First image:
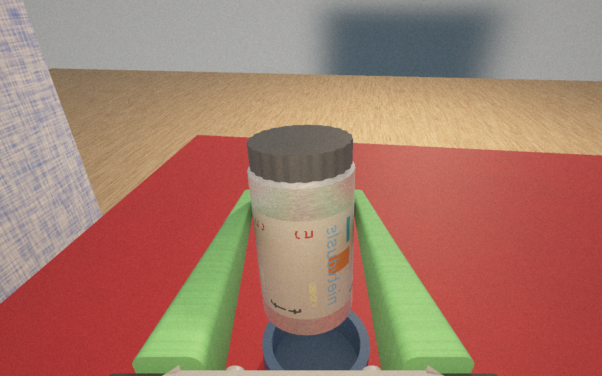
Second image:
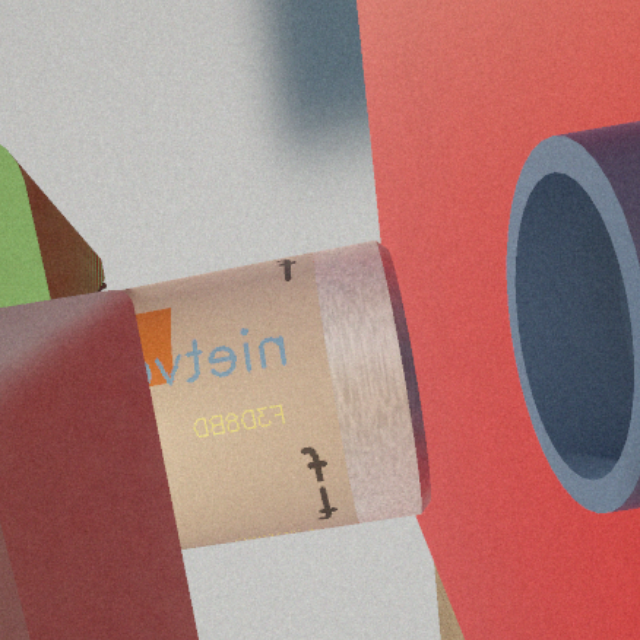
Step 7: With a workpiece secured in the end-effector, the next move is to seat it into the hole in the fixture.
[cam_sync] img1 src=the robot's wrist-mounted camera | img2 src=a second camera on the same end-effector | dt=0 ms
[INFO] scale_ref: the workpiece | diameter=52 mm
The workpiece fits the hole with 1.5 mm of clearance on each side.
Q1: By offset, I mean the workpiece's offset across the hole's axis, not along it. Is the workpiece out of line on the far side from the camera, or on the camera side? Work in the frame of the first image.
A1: On the far side from the camera, 4.2 mm.
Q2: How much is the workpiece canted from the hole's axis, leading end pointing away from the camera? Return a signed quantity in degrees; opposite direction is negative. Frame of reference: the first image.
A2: -5
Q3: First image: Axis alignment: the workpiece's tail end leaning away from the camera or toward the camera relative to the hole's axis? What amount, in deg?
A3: Away, 5°
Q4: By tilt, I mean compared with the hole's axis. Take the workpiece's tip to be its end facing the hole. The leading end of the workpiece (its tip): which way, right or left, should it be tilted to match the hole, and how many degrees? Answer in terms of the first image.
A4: Left, 2°
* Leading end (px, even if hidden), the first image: (307, 302)
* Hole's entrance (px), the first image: (315, 339)
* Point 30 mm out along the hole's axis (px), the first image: (316, 305)
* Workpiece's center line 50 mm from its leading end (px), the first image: (304, 230)
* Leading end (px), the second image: (407, 376)
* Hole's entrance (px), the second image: (564, 329)
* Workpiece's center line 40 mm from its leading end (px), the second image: (202, 411)
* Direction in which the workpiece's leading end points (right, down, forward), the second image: [0.98, -0.17, -0.14]
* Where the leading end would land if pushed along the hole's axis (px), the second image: (557, 352)
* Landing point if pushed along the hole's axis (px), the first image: (307, 333)
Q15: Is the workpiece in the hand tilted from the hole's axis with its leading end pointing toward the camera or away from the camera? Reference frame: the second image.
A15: Toward
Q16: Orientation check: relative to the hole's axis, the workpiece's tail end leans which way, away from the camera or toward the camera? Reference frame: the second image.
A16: Away
